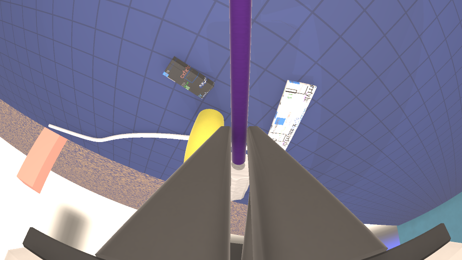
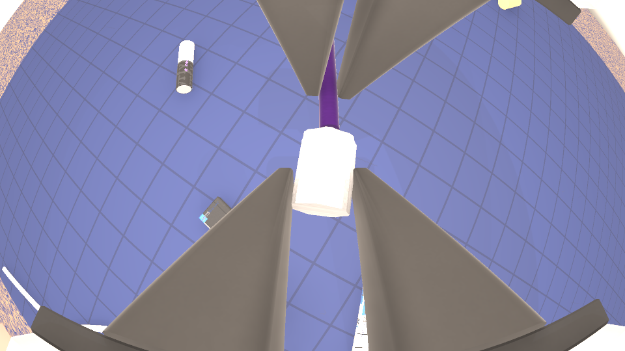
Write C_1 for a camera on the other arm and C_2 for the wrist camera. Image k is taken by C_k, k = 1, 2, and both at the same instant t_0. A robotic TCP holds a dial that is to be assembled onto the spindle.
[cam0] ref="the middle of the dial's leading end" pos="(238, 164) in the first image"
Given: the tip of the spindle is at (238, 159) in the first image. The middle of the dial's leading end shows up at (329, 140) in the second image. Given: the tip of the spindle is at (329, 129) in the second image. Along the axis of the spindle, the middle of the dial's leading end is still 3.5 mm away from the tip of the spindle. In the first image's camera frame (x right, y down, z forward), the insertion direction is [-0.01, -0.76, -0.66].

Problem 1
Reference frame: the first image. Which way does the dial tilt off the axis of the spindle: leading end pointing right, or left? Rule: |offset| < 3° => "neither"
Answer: Right
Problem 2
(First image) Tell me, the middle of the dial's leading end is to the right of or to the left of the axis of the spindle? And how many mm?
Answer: 0.1 mm left
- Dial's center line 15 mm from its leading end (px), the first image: (233, 182)
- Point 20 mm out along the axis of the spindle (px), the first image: (238, 184)
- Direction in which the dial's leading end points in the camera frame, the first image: [0.13, -0.73, -0.67]
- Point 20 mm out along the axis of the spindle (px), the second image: (330, 195)
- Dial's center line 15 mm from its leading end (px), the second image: (322, 190)
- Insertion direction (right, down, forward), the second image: [0.00, -0.95, 0.32]
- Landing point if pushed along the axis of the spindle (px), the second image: (328, 129)
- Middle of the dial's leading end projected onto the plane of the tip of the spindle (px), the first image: (238, 159)
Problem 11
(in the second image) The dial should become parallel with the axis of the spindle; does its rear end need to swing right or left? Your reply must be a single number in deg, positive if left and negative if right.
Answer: -8
